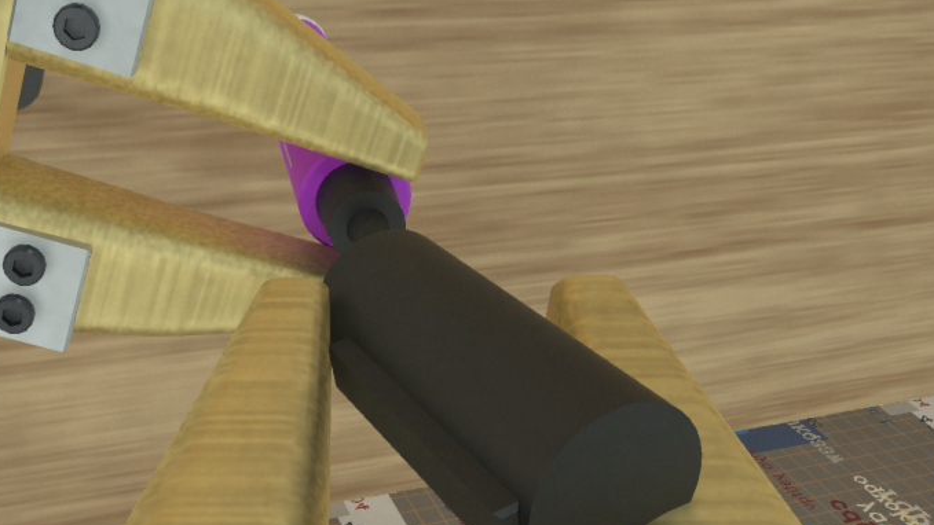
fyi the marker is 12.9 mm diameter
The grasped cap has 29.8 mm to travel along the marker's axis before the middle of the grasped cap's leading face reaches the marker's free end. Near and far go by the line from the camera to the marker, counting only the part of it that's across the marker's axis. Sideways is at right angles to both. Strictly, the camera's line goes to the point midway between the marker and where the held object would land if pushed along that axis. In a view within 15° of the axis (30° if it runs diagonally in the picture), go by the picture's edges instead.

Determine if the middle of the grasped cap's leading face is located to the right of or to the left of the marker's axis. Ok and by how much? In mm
left, 1.6 mm
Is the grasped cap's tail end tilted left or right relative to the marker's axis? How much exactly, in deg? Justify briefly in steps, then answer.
Leading end at (383, 298)
30 mm back along its center line: (527, 419)
If it were straight, that would be at (441, 440)
The difference has a component of 88.2 px right
At about 10.91 px/mm, that's 88.2 / 10.91 = 8.1 mm
Its tail end leans asin(8.1 / 30) = 16° that way, so its leading end points left
Final answer: right, 16 degrees
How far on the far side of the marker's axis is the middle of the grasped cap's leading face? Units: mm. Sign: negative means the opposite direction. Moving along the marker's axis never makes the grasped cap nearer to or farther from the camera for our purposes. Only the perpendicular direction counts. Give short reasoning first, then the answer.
Leading end at (383, 298), marker at (376, 248)
Gap along the axis ≈ 29.8 mm
Pushed straight on, it lands at (346, 207)
Its miss has a component of 49.6 px to the near side
Scale that way ≈ 6.48 px/mm
Offset = 49.6 / 6.48 = 7.7 mm
Final answer: -7.7
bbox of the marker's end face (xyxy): [363, 236, 389, 260]
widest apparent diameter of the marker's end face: 27 px
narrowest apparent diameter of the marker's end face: 24 px
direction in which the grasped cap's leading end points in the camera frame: [-0.41, -0.40, 0.82]
